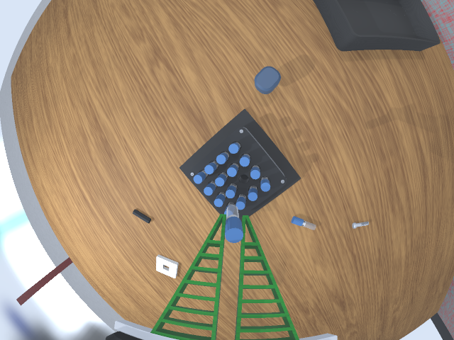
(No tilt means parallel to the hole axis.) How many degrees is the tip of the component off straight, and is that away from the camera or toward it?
4°, away from the camera
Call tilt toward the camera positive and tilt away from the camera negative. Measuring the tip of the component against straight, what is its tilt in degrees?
-4°
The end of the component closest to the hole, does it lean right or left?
It leans left.
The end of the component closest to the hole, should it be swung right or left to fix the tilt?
It should be swung right.
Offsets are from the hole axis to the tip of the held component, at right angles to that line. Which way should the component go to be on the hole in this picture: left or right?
right
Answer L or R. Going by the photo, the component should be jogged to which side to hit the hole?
R
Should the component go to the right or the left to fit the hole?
It should go to the right.
